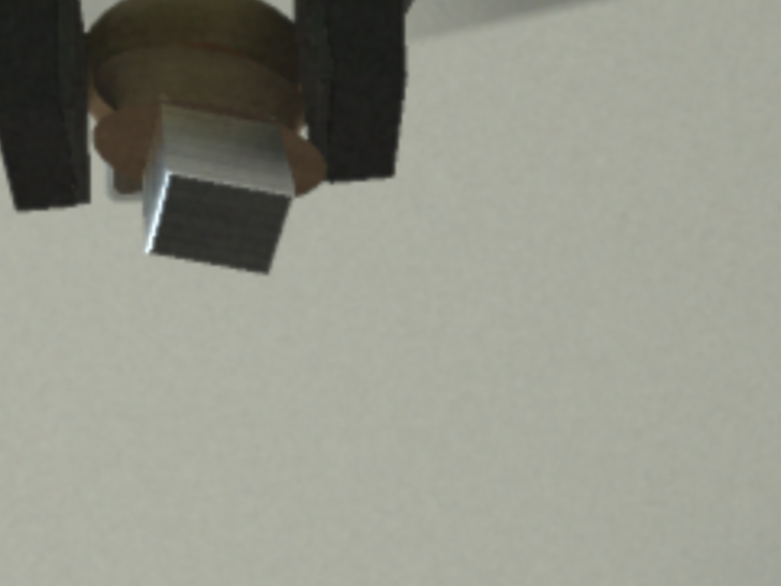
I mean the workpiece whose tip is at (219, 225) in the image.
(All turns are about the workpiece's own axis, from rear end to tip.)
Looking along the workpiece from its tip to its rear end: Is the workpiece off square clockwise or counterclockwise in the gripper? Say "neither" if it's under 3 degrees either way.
Clockwise

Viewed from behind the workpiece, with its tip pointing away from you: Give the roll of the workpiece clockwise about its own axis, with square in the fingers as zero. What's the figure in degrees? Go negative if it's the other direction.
-18

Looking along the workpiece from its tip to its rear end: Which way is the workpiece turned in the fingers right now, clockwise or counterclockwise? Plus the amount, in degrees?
18 degrees clockwise

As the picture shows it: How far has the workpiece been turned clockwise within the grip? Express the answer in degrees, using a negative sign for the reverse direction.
+18
